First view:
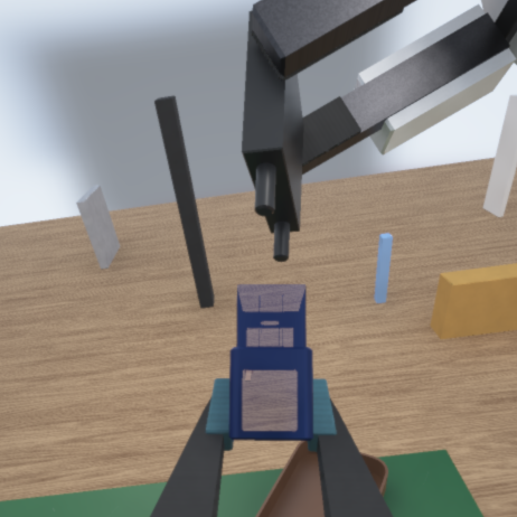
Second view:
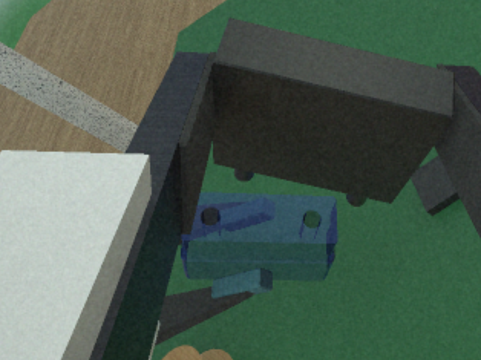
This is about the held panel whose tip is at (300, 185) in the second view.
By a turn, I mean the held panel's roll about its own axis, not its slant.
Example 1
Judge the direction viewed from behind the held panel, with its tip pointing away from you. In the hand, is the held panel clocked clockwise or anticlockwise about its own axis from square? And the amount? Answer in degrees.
Clockwise, 11 degrees
